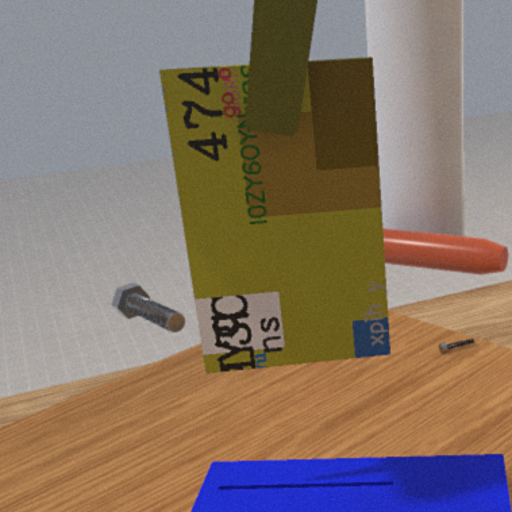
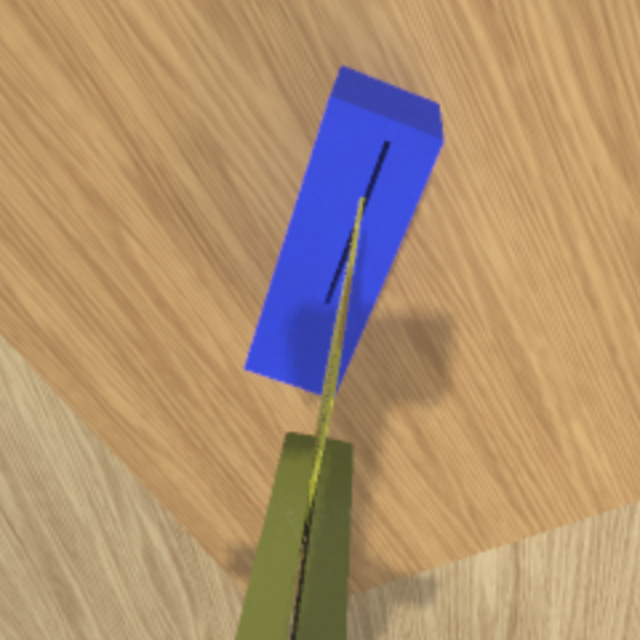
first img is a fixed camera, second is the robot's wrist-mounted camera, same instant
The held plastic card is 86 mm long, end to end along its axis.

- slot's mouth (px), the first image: [305, 485]
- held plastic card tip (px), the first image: [299, 363]
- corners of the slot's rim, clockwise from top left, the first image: [220, 486], [391, 481], [391, 485], [219, 489]
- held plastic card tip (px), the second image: [342, 296]
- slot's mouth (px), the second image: [355, 228]
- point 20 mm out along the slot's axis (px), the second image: [351, 254]
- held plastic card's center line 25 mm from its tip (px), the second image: [334, 343]
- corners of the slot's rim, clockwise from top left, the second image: [384, 141], [390, 143], [329, 303], [324, 301]
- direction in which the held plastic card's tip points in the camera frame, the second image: [0.10, -0.62, 0.78]
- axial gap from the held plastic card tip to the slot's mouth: 43 mm
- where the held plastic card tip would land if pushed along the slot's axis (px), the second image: [352, 235]
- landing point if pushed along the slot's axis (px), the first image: [312, 485]

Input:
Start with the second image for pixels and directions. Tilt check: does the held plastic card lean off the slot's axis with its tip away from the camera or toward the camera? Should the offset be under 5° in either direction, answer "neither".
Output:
neither

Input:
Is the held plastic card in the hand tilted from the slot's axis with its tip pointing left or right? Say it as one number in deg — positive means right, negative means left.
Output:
0

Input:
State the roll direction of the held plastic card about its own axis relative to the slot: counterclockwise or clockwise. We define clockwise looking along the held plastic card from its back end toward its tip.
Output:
counterclockwise

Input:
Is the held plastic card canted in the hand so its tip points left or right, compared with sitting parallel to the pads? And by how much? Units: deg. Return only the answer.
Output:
1° right

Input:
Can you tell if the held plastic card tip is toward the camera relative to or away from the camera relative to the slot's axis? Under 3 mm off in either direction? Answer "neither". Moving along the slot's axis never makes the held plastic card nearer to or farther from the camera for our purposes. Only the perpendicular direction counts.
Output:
neither

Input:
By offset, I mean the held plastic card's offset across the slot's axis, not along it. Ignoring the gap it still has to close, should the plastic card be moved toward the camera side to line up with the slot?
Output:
Yes

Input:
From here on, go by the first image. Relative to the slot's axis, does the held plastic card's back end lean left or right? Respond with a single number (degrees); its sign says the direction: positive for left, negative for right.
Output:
0

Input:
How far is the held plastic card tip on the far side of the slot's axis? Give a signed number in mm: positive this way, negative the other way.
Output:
-1
